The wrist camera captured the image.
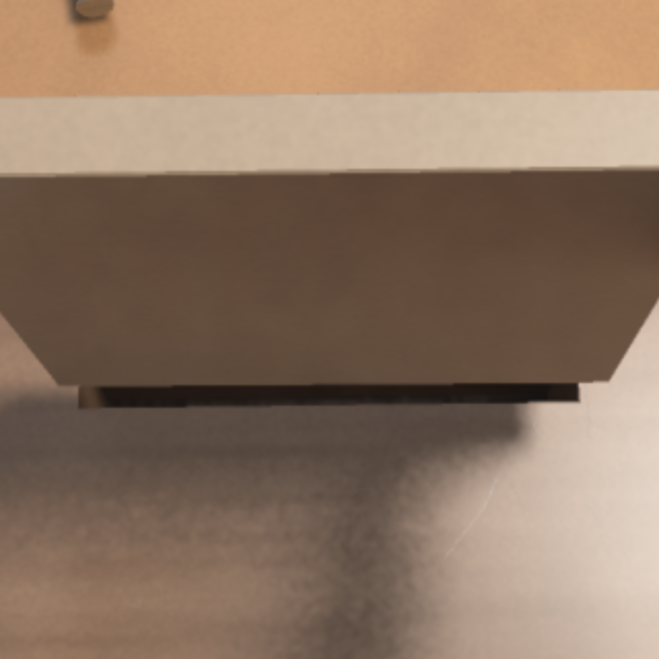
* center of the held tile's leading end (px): (332, 357)
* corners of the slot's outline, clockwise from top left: (80, 351), (576, 345), (580, 402), (77, 408)
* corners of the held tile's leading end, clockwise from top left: (62, 331), (604, 327), (608, 382), (59, 386)
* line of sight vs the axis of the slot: 13°
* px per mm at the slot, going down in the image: 8.7
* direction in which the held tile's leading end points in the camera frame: [0.03, 0.37, 0.93]
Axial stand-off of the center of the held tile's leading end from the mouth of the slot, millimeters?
Hard to tell from nearly end-on: roughly 2 to 21 mm. A side view would settle it.
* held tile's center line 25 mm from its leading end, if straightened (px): (335, 287)
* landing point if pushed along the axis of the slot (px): (331, 395)
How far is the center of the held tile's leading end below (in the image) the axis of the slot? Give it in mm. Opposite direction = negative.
2.2
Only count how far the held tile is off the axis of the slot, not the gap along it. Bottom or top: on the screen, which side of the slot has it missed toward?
bottom
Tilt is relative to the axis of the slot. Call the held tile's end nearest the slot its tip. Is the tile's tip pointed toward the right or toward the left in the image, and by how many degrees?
Toward the right, 2°
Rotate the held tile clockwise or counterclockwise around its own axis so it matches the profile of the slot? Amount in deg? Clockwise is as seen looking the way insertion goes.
counterclockwise, 1°
